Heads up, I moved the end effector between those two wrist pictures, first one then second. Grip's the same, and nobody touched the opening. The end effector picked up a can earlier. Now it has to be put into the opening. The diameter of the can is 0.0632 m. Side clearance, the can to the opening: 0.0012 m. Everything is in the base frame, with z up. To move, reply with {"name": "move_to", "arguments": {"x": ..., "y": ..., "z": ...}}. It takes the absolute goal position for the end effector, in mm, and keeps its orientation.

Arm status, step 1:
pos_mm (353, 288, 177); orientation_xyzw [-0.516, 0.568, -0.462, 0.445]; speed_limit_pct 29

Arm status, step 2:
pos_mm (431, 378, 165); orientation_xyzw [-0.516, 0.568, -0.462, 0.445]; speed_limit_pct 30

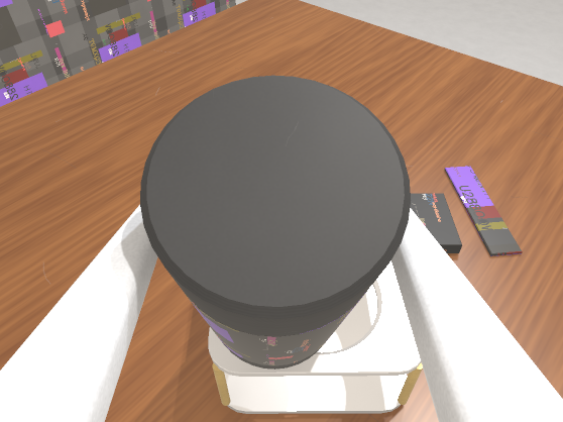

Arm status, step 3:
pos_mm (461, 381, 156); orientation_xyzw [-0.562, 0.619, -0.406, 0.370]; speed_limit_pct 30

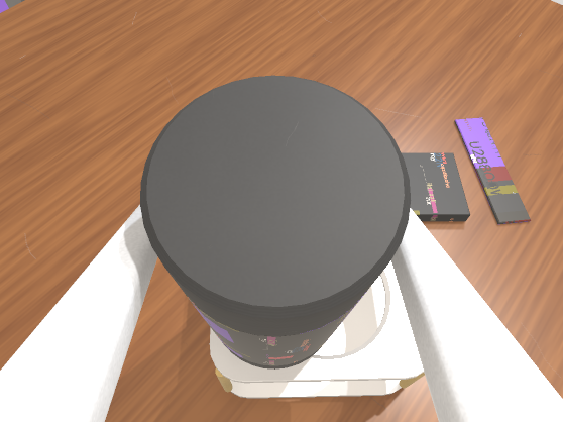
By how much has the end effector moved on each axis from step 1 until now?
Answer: (108, 93, -21)

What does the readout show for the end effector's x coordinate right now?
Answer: 461
